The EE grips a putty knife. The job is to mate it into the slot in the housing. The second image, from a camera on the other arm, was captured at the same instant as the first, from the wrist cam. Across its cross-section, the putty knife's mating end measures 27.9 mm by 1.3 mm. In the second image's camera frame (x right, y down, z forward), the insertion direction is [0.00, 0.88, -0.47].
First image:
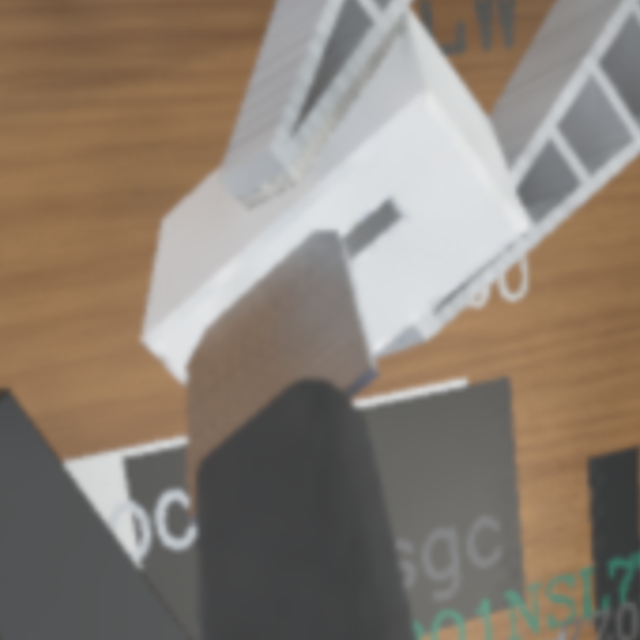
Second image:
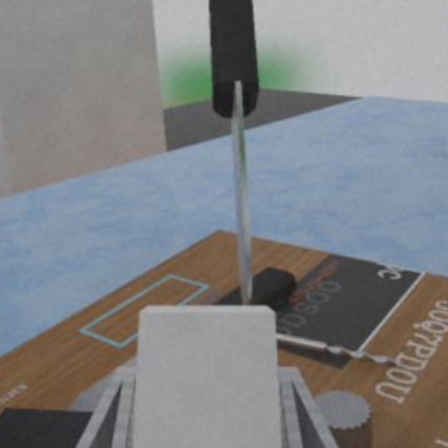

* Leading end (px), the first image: [260, 281]
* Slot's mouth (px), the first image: [314, 278]
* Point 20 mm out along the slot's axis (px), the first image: [317, 335]
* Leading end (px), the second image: [247, 304]
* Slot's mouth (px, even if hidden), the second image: [219, 327]
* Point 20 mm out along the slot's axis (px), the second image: [219, 238]
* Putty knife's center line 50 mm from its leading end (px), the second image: [236, 109]
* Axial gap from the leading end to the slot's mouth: 5.9 mm
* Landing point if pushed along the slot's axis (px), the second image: [248, 331]
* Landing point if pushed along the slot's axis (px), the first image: [260, 265]

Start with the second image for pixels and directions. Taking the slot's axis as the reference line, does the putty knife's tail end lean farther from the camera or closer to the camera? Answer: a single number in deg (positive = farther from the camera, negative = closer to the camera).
-3

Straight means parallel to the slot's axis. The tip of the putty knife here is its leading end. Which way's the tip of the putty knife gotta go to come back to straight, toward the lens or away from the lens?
Toward

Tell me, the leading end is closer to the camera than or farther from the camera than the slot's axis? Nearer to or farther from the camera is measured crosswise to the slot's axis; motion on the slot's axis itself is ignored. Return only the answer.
Farther

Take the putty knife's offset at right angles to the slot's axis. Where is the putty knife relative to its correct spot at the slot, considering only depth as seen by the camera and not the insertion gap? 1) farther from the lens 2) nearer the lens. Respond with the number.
1

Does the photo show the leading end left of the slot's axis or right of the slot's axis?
Right

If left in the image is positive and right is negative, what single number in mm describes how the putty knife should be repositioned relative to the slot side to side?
+6.3 mm

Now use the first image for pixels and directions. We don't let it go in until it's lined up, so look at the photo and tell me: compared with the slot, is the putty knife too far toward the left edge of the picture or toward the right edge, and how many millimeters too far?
Toward the left edge, 7.8 mm

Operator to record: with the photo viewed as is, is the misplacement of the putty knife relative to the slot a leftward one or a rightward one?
Leftward

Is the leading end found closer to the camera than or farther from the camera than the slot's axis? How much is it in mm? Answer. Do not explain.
Closer, 1.9 mm

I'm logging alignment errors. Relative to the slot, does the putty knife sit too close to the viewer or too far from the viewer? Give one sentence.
It sits too close to the viewer.
